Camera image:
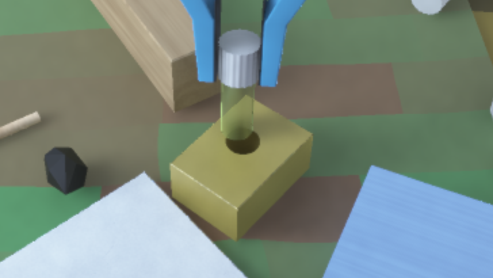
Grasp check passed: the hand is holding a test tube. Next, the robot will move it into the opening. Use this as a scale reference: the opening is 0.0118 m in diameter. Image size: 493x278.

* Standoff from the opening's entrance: 0.0007 m
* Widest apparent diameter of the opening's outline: 35 px
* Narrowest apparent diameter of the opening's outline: 26 px
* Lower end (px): [236, 130]
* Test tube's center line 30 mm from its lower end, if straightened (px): [237, 69]
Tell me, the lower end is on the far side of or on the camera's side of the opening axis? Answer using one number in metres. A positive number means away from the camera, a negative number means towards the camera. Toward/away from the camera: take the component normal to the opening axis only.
0.0040
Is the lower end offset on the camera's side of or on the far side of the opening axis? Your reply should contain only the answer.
Far side
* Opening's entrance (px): [242, 141]
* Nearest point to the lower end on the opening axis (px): [242, 139]
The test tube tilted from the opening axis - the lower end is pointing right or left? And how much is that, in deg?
Left, 1°
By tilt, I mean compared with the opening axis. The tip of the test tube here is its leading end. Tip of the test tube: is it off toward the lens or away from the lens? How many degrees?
Toward the lens, 7°
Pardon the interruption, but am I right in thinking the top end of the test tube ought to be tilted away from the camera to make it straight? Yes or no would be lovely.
No
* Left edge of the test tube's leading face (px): [222, 130]
